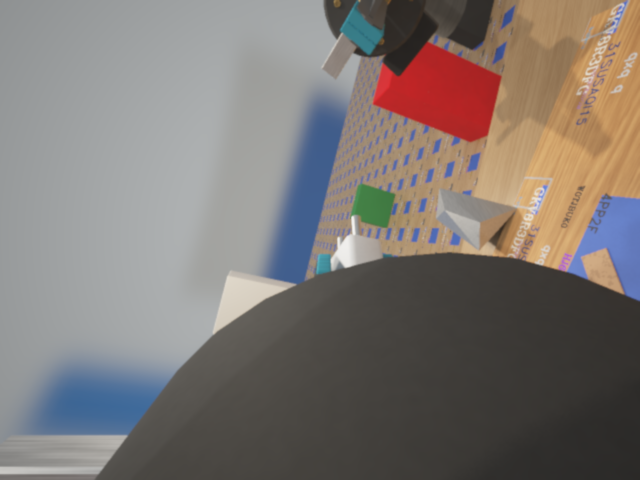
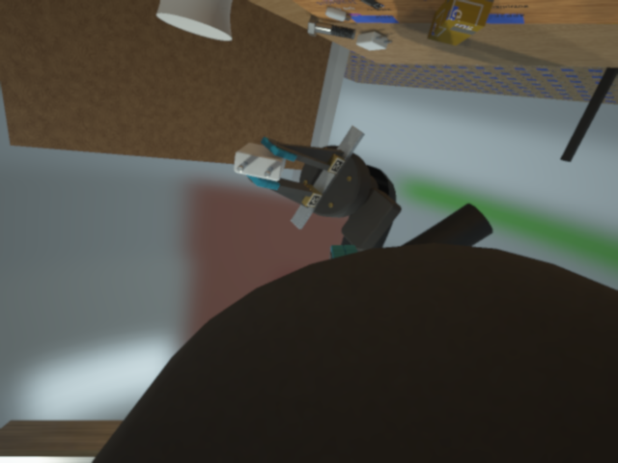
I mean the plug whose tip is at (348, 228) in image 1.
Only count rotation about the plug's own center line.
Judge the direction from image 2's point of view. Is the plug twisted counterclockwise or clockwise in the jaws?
counterclockwise
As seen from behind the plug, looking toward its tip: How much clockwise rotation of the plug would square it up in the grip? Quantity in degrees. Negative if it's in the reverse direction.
-20
